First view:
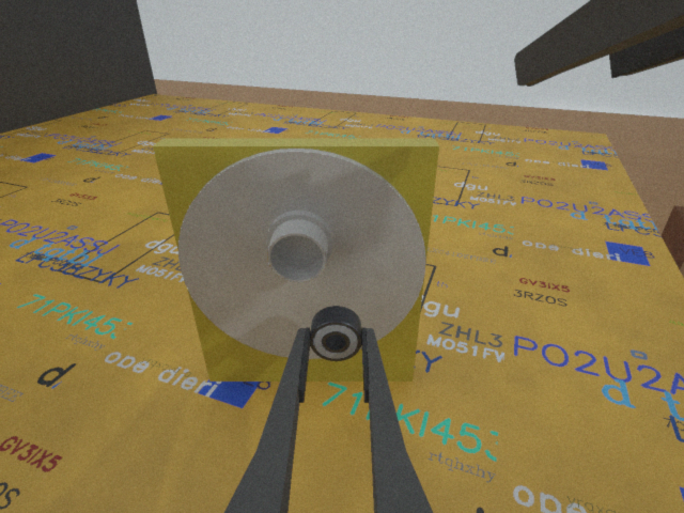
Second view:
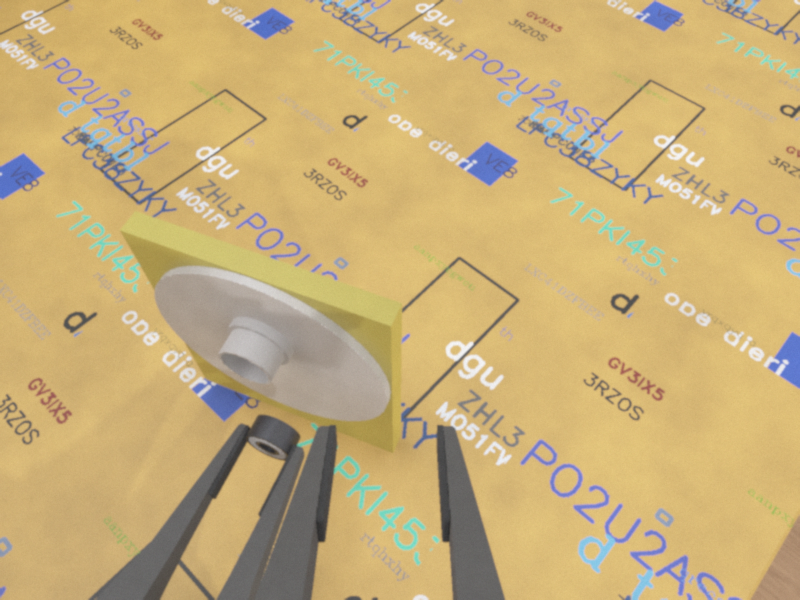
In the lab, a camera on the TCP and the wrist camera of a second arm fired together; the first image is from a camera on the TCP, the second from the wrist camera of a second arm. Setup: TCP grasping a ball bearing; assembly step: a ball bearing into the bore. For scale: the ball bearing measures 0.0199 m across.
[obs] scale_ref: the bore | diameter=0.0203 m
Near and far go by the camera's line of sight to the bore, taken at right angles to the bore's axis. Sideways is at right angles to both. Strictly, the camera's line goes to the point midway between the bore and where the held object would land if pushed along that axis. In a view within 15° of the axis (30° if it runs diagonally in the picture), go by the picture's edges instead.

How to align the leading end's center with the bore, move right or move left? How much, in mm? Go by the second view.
Left, 23.1 mm
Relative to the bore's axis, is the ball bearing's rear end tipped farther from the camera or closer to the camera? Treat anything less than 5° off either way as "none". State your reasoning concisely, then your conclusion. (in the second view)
Leading end at [278, 427]
10 mm back along its center line: [266, 449]
If it were straight, that would be at [267, 449]
The difference has a component of 0.2 px closer to the camera
At about 0.61 px/mm, that's 0.2 / 0.61 = 0.3 mm
Its rear end leans asin(0.3 / 10) = 2° that way, so its leading end points farther from the camera
Answer: none
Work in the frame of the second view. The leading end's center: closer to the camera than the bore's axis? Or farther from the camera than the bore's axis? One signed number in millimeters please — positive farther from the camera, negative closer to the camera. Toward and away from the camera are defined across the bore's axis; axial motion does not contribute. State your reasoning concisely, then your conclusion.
The second view: leading end at [278, 427], bore at [244, 368]
The first view: leading end at [336, 325], bore at [296, 258]
Let g be the gap along the axis, d the offset away from the second view's camera, and s the offset to the right in the second view
s ≈ 23.1 mm
In the second view it looks 14.1 mm out along the axis: 0.95 g + 0.31 d - 0.01 s = 14.1
In the first view it looks 23.3 mm out along the axis: 0.54 g + 0.83 d + 0.11 s = 23.3
Solving: g = 8.8 mm, d = 19.3 mm
Answer: +19.3
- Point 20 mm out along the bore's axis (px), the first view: [290, 289]
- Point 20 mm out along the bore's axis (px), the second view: [217, 413]
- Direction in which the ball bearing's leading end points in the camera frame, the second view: [0.37, -0.76, 0.53]
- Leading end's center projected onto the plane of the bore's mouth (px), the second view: [288, 408]
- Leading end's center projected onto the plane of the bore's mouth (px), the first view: [336, 311]
